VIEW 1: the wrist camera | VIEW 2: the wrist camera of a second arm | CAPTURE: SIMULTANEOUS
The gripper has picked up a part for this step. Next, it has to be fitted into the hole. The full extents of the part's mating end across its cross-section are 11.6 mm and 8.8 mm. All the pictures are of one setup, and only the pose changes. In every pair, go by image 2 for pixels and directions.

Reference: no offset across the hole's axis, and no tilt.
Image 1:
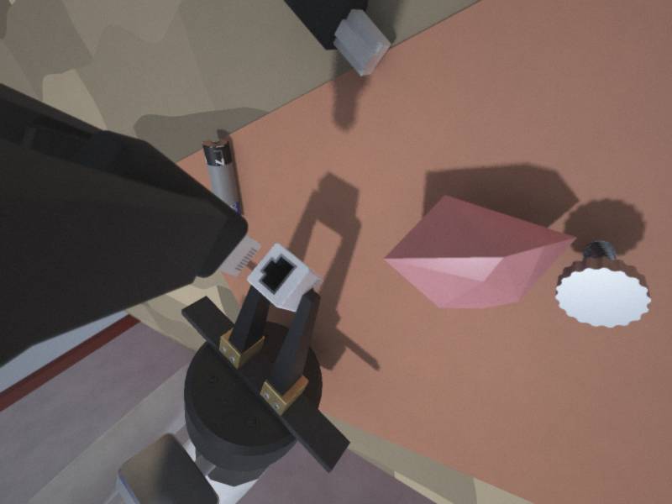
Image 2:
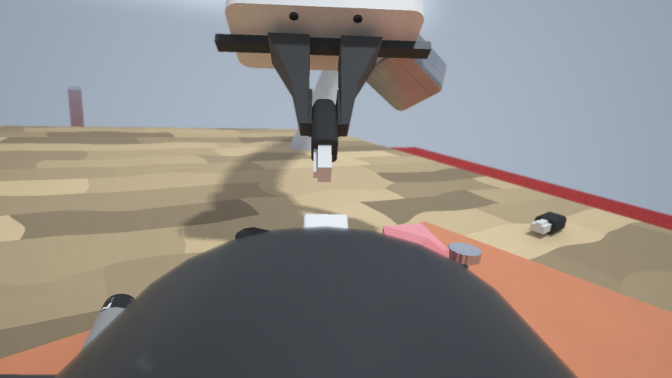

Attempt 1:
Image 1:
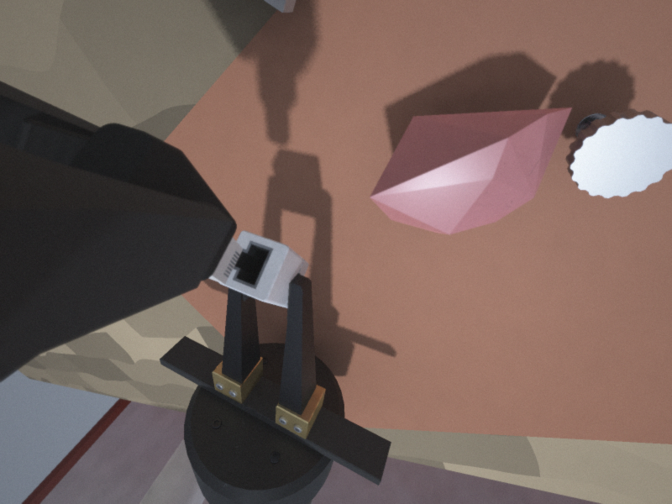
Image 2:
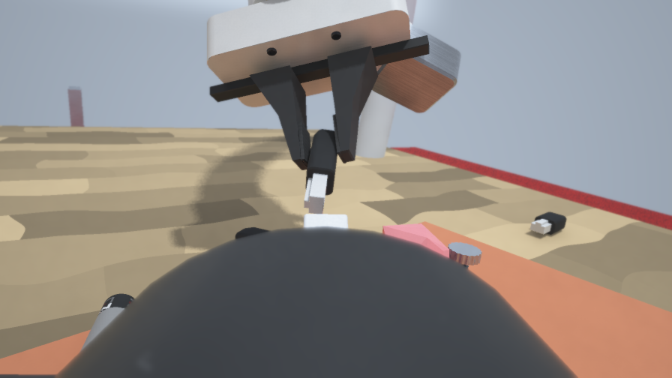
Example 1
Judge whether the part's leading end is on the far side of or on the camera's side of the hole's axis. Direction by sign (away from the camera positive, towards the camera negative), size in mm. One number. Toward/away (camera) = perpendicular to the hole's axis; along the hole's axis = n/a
-3.1
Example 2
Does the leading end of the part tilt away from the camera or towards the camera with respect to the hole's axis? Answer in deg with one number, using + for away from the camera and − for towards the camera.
-8
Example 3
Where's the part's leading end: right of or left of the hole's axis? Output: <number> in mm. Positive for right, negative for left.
-4.0
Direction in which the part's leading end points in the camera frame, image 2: [-0.08, 0.70, -0.71]

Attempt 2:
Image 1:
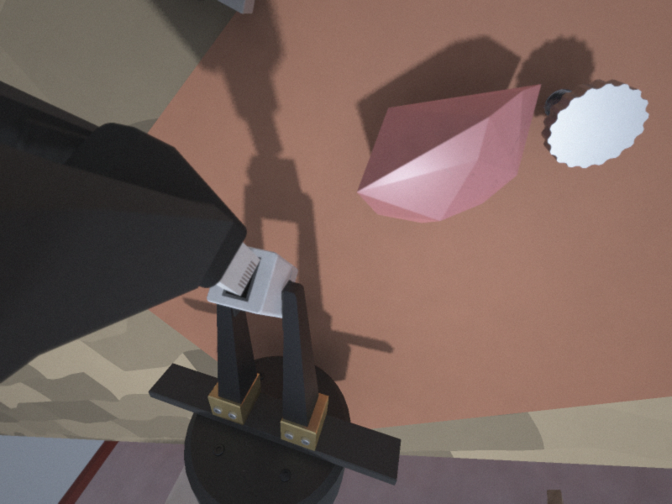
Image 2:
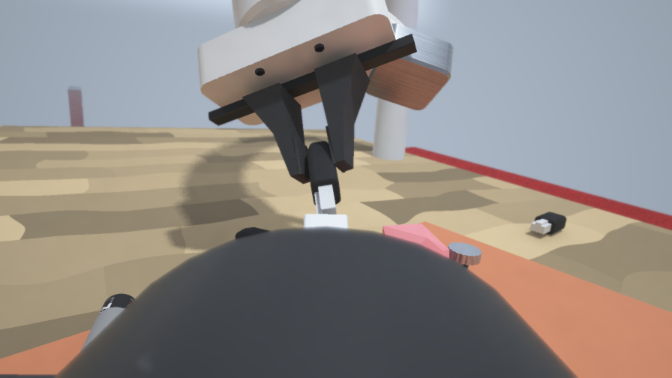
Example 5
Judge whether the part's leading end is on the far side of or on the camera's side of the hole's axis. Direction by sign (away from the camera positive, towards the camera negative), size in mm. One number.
0.4
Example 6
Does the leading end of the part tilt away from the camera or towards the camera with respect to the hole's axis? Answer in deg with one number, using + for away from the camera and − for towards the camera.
-10
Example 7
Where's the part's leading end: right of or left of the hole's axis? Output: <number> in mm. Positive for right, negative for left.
2.2
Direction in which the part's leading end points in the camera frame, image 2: [0.13, 0.68, -0.73]

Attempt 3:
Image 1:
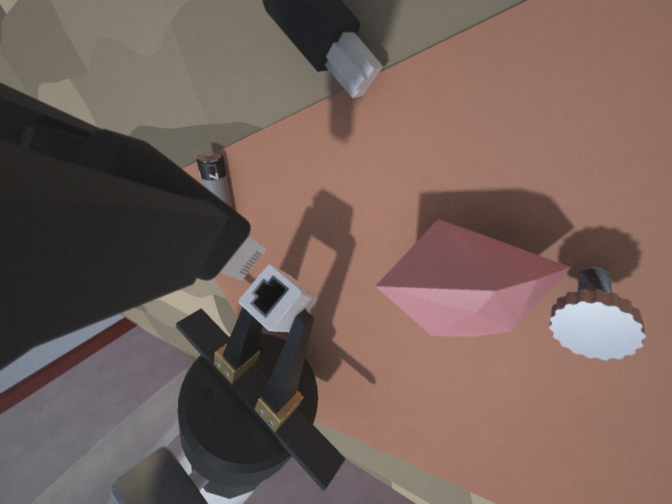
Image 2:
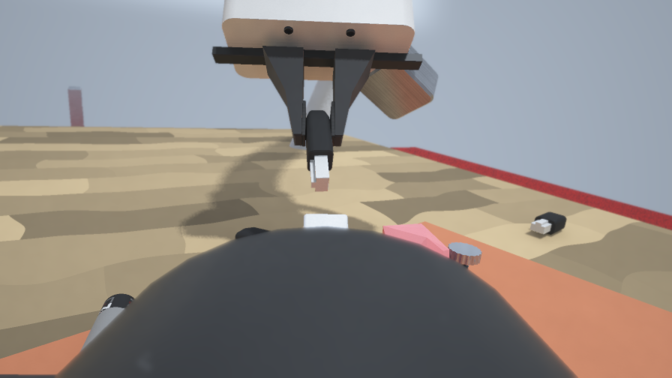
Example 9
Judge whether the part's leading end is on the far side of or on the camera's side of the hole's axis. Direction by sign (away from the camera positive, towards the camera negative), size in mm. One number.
8.4
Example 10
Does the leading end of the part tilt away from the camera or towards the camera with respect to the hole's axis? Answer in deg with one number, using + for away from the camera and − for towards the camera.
0
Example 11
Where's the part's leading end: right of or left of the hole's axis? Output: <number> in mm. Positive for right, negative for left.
-1.3
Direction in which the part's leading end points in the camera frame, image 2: [0.09, 0.80, -0.60]

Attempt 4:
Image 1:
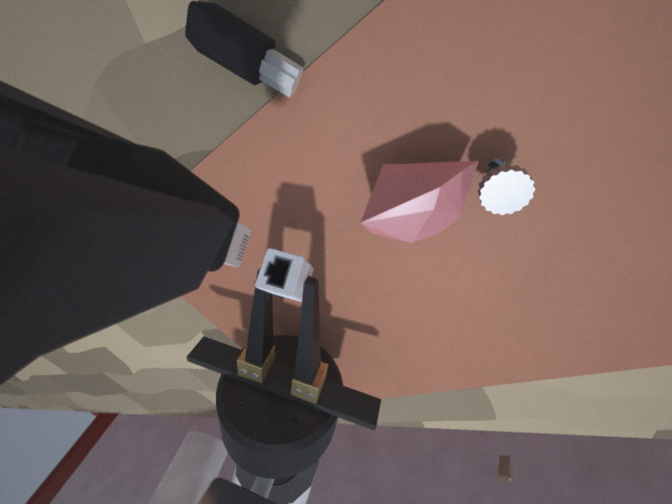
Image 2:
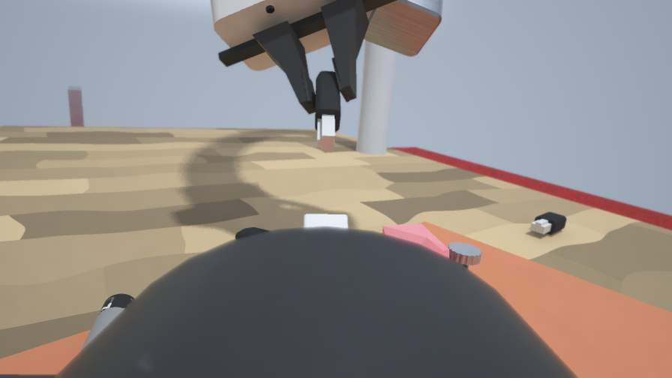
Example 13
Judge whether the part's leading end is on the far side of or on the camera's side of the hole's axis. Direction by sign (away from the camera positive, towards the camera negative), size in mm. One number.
-1.0
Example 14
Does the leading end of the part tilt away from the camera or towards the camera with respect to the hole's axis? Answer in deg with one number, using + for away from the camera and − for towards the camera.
3
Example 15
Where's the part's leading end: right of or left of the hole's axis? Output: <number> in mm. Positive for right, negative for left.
1.9
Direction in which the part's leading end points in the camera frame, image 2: [0.02, 0.83, -0.56]
